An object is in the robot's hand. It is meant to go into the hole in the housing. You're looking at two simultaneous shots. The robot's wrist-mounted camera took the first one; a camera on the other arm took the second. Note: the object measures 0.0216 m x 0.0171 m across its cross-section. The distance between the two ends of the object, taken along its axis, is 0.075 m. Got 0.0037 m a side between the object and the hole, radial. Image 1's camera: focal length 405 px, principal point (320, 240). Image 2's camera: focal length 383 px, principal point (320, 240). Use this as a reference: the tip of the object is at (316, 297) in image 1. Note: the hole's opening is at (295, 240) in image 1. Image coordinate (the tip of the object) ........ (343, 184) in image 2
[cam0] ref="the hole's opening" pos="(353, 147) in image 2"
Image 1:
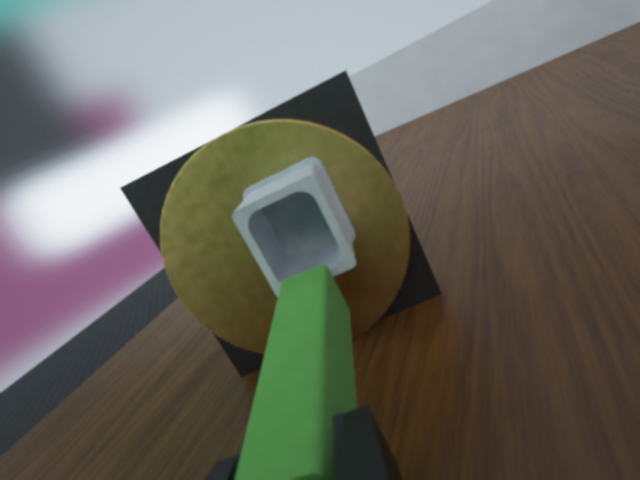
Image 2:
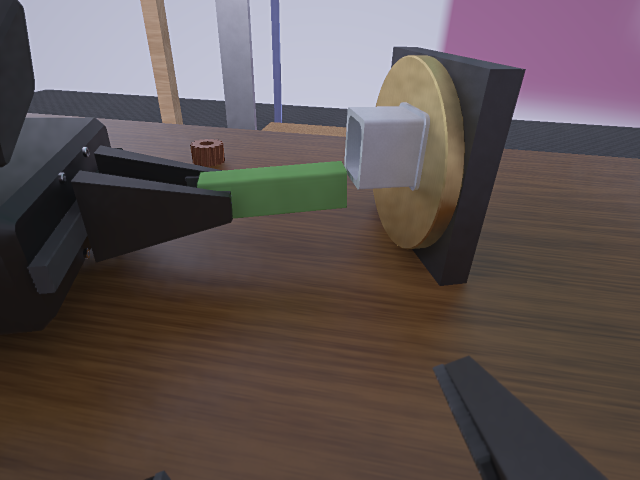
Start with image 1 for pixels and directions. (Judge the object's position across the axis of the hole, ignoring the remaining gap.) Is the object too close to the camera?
No.

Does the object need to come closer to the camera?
Yes.

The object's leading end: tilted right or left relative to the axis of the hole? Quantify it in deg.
right, 1°

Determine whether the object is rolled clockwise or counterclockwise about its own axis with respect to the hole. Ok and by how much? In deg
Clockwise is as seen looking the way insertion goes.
clockwise, 1°

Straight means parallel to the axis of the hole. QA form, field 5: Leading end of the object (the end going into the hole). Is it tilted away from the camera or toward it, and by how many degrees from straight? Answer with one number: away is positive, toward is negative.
-4°

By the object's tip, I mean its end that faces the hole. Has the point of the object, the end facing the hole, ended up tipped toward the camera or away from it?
Toward the camera

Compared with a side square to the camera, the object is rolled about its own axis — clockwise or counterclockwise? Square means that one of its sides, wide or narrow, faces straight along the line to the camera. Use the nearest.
counterclockwise
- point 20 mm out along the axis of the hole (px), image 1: (290, 262)
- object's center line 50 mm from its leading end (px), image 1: (308, 412)
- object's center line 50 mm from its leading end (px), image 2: (251, 192)
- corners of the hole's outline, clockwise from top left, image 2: (348, 113), (362, 125), (357, 183), (345, 166)
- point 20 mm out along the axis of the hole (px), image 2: (314, 149)
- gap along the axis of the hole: 0.32 cm
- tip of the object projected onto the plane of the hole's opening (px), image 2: (349, 184)
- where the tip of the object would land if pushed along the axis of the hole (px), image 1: (316, 293)

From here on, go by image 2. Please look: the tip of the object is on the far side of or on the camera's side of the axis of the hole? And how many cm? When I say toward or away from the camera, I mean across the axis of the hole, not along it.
far side, 0.94 cm

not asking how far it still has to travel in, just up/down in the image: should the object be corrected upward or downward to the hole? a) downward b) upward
b
